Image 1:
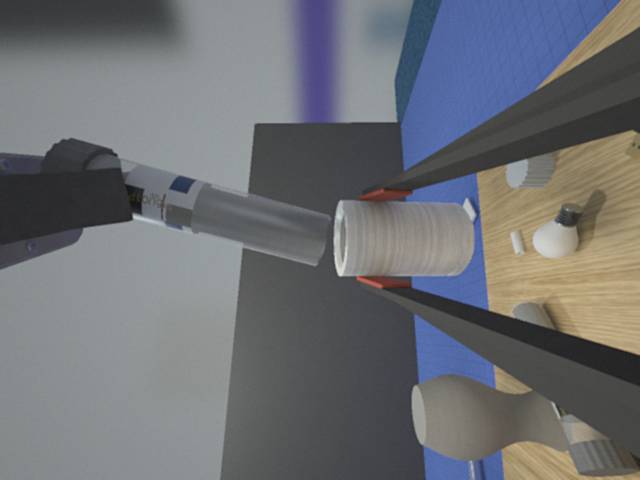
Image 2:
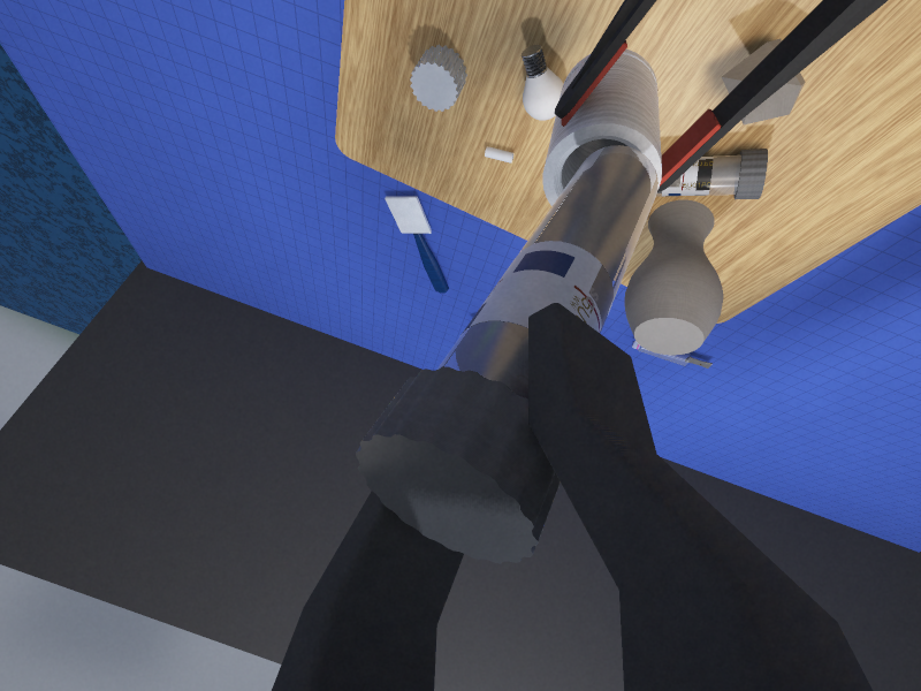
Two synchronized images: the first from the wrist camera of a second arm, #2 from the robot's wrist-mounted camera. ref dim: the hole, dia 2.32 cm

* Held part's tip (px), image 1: (323, 241)
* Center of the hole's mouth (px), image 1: (340, 238)
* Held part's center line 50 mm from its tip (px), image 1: (207, 210)
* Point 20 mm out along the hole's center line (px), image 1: (295, 237)
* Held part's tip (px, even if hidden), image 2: (616, 184)
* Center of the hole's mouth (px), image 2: (600, 180)
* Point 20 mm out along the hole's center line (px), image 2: (596, 220)
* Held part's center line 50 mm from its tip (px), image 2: (562, 283)
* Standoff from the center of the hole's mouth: 8.0 mm
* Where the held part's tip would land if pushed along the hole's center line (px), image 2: (617, 169)
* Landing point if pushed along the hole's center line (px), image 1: (342, 241)
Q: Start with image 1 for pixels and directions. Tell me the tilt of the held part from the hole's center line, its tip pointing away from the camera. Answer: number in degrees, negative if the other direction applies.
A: -1.1
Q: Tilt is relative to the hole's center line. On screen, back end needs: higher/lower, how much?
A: Lower, 14.4°
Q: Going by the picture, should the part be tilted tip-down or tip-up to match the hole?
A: tip-up
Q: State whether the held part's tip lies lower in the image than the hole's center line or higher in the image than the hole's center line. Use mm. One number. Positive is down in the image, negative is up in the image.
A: 1.3
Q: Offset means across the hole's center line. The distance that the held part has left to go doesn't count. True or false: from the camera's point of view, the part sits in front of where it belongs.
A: True
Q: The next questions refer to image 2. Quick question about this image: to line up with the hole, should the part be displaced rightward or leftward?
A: It should be displaced leftward.
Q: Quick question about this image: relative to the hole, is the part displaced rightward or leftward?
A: It's displaced rightward.
